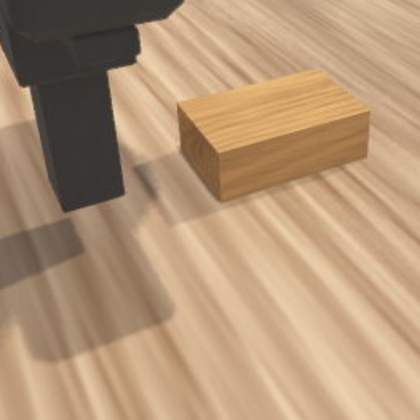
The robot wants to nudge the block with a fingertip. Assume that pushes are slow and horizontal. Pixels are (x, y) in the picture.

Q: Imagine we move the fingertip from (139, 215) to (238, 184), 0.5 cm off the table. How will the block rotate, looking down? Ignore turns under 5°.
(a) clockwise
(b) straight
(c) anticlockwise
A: c

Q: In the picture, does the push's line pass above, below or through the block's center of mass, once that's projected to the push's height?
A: Below it
